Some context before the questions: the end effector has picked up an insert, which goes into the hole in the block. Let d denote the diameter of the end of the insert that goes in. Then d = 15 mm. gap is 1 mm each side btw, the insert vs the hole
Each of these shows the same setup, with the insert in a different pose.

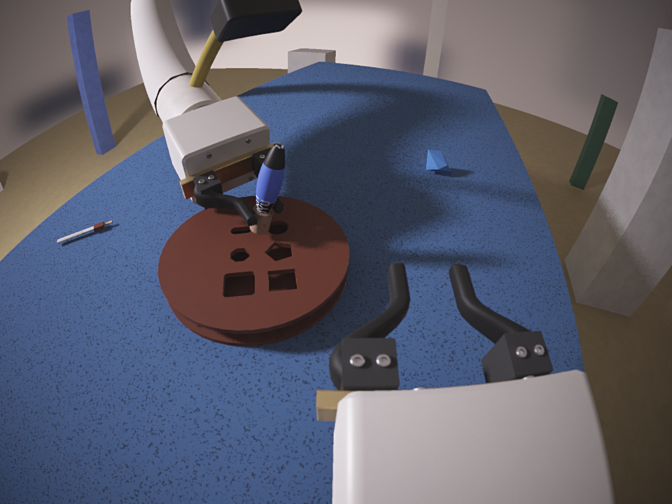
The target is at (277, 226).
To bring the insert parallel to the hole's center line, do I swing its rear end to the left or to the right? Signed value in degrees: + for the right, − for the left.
-16
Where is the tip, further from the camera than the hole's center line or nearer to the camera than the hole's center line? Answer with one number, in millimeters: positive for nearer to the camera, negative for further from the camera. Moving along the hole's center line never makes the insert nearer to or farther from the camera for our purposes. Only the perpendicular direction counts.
7.1

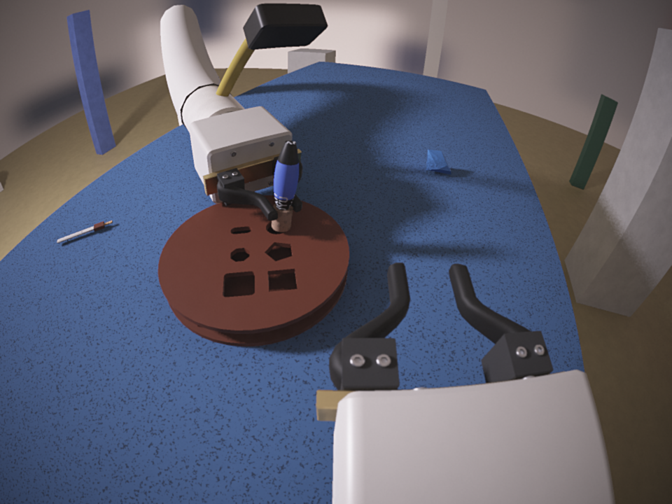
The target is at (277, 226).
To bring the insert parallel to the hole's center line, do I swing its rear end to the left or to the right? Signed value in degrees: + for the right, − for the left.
-8
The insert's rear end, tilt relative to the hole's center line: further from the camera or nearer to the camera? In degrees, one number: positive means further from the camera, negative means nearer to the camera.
4
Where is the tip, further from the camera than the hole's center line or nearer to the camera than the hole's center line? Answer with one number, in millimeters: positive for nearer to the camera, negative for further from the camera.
3.4

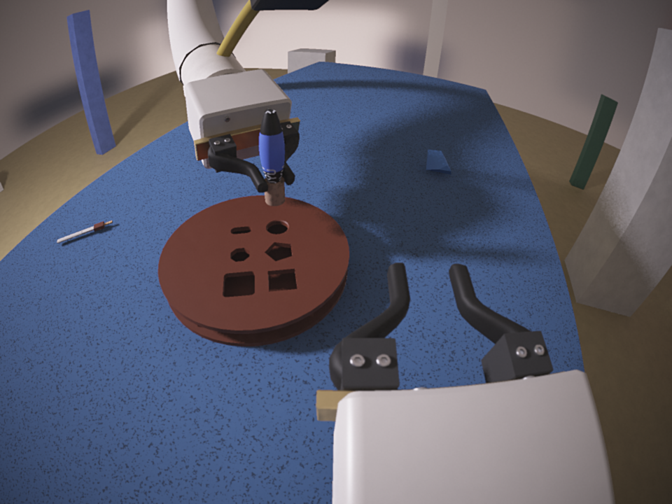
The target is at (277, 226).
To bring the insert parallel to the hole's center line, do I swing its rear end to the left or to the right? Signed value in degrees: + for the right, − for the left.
0
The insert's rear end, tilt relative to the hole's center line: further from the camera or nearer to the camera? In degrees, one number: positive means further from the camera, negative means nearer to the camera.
0
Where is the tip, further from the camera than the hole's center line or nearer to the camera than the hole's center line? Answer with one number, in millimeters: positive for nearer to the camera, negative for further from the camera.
0.0

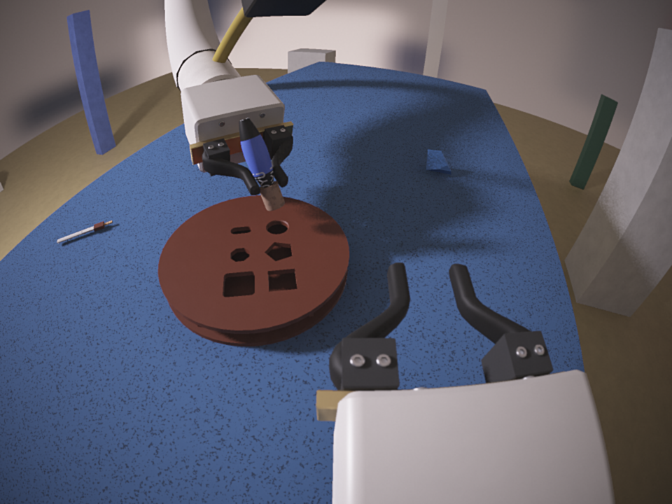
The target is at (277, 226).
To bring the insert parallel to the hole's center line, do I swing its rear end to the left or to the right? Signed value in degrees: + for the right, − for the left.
16
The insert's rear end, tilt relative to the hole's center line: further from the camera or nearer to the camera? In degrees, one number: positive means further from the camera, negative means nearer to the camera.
15
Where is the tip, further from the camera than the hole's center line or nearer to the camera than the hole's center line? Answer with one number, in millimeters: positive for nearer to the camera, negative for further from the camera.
0.3

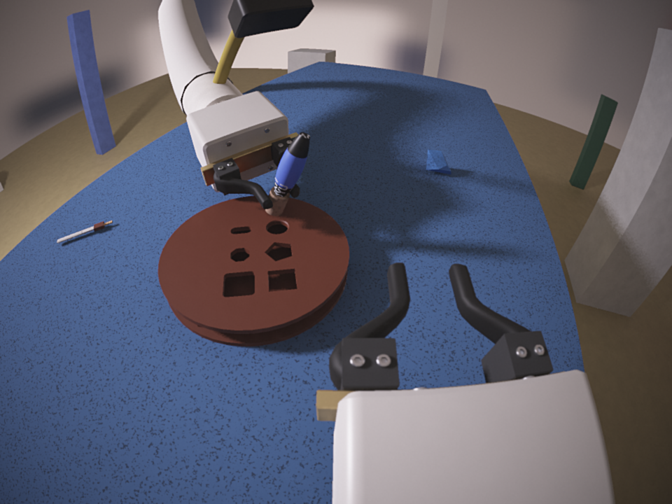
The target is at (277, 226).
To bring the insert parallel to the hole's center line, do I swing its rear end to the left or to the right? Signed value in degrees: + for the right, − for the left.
-20
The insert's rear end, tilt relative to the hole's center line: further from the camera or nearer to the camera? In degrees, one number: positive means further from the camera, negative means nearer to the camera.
-7
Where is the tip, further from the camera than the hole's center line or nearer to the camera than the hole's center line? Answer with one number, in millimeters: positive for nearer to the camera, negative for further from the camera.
-6.6

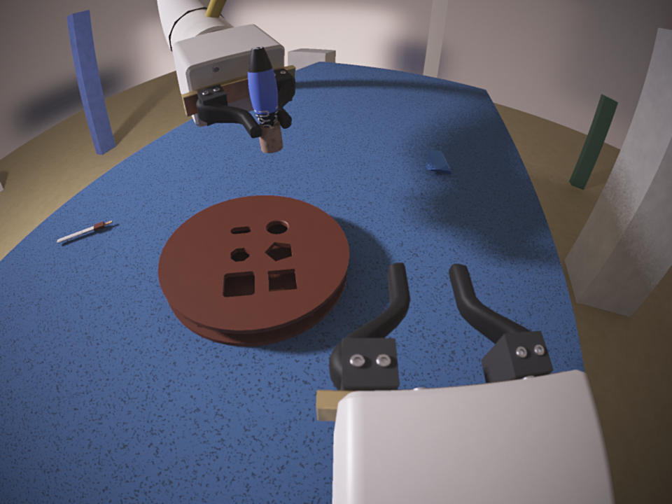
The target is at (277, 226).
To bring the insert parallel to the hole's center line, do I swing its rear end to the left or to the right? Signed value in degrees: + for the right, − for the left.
5
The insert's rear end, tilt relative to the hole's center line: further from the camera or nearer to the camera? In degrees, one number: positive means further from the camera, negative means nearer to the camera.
-1
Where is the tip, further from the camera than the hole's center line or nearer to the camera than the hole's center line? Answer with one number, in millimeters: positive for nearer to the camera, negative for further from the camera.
0.1

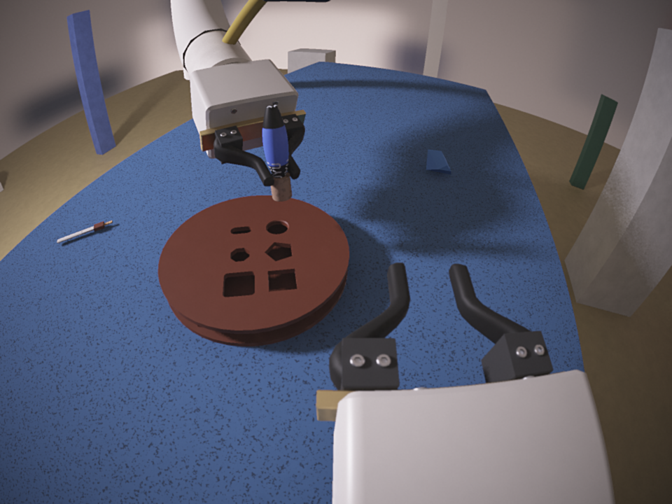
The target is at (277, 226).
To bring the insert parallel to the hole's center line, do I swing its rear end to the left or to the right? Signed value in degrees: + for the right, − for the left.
4
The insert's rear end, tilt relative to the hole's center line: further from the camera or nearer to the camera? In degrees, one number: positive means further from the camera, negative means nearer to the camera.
5
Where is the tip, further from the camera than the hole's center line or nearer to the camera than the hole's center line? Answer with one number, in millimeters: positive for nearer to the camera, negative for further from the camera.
-2.0

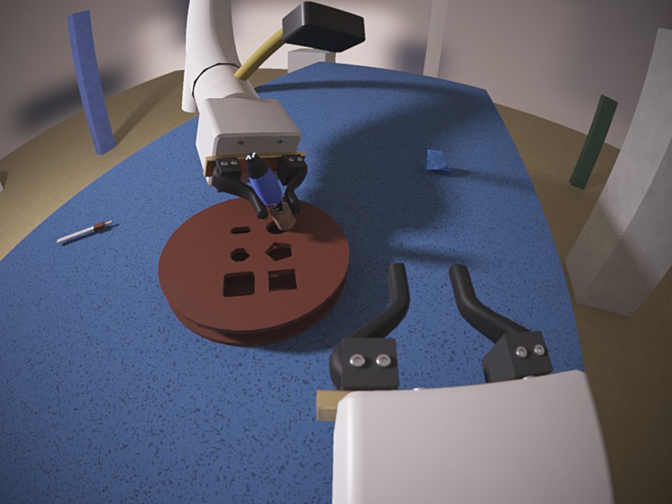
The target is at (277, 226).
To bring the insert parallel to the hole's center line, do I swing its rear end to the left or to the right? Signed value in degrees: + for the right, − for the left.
19
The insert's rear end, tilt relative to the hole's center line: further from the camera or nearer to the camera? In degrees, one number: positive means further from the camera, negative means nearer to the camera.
-9
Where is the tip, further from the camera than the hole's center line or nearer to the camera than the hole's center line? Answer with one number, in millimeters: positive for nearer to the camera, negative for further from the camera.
-0.3
